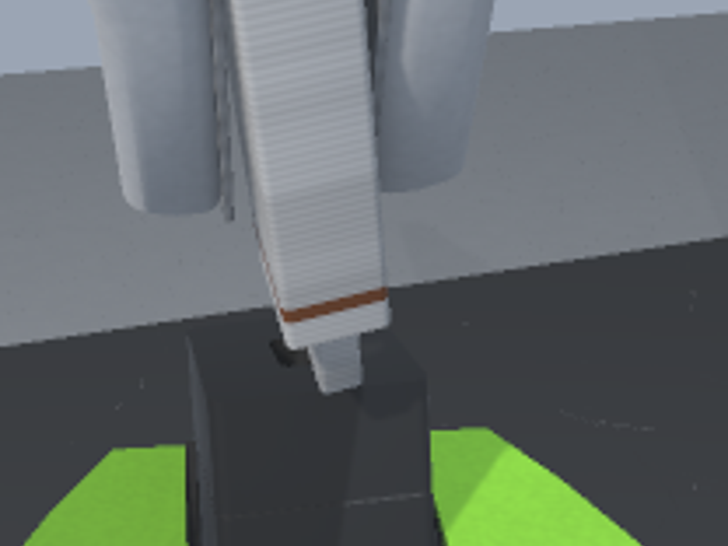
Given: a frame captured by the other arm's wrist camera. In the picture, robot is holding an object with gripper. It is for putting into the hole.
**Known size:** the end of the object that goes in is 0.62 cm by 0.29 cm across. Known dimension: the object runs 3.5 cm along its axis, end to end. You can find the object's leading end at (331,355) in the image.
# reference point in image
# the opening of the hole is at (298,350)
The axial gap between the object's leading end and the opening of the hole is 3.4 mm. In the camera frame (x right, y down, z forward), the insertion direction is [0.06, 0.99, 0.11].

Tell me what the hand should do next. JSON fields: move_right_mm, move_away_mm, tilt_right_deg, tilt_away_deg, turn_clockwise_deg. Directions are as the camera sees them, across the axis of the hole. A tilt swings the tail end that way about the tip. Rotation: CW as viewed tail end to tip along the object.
{"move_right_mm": -2.3, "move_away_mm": 12.0, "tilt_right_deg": 3, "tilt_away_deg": 34, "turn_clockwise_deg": 2}

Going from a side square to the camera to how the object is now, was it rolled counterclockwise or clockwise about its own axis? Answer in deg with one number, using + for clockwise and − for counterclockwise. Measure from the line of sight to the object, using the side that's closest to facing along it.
-9

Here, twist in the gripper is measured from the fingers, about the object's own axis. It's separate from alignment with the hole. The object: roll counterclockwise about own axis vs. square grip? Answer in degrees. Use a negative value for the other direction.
6
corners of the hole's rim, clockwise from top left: (267,340), (314,335), (331,362), (280,367)
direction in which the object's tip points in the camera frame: [0.11, 0.75, 0.65]
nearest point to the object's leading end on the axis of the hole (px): (295,307)
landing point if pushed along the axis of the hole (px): (334,403)
